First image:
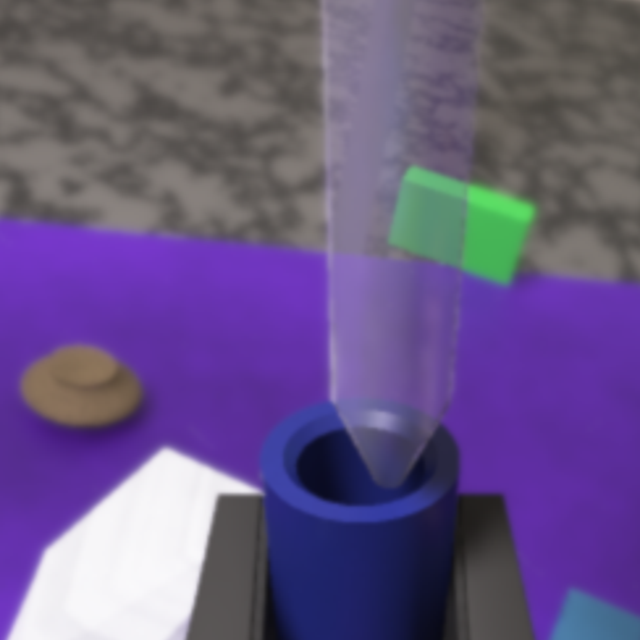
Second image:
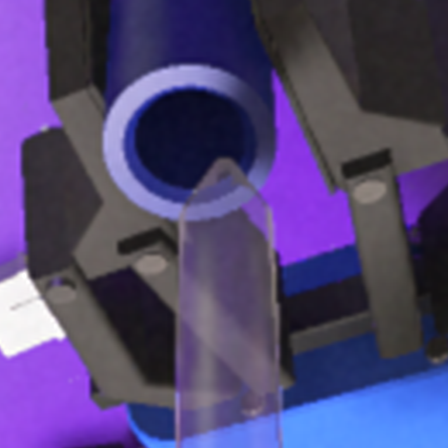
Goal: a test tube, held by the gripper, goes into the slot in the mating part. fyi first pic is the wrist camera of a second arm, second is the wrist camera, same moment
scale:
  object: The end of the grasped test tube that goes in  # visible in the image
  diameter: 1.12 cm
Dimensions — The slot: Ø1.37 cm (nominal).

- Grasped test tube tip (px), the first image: (389, 479)
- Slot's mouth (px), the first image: (360, 455)
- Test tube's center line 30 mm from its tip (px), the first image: (397, 179)
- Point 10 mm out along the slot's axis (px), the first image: (360, 372)
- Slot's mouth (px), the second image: (190, 147)
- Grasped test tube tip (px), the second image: (225, 168)
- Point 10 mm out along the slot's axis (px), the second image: (189, 203)
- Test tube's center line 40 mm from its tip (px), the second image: (228, 413)
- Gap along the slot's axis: 0.2 mm
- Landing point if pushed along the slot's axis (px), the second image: (225, 167)
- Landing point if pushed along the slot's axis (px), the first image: (389, 480)

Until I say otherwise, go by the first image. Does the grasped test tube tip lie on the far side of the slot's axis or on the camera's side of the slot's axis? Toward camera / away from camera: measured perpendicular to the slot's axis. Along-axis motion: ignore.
Camera's side

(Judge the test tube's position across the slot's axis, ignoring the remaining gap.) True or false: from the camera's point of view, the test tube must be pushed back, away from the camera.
True

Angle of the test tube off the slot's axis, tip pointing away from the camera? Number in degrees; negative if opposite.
0
